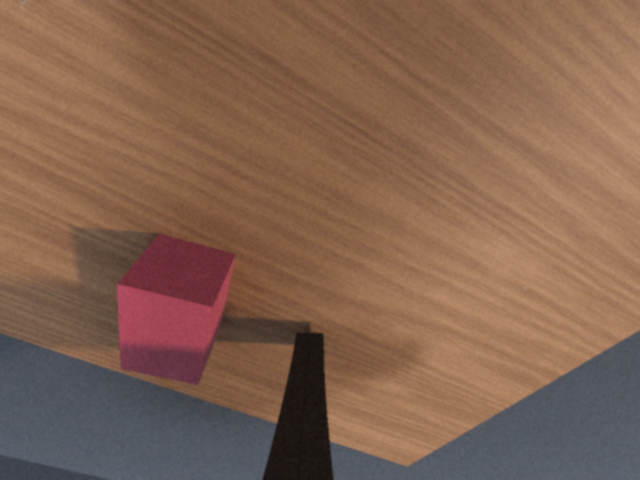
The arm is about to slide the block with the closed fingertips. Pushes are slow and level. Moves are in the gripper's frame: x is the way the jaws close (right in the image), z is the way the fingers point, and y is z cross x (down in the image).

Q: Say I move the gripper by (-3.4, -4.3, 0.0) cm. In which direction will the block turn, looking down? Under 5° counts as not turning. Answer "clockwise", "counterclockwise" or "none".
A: counterclockwise

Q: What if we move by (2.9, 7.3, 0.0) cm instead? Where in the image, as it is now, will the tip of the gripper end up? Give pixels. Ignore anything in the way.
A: (367, 426)

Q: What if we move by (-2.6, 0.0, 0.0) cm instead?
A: (253, 341)

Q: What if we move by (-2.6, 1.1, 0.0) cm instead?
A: (257, 357)
